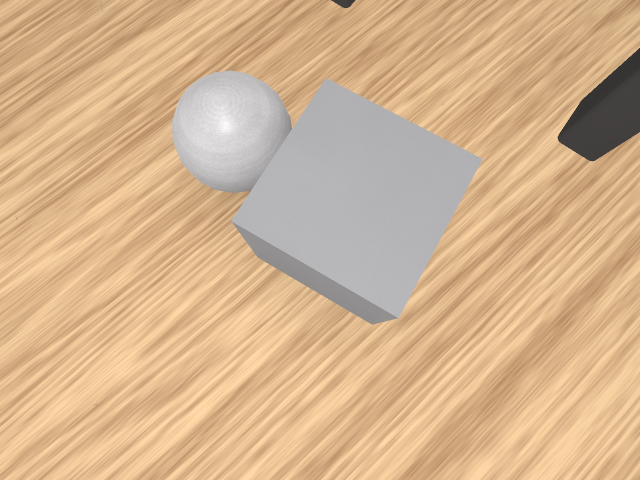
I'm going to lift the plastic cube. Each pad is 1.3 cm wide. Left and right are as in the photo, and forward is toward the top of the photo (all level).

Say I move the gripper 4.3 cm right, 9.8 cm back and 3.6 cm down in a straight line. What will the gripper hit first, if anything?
Nothing
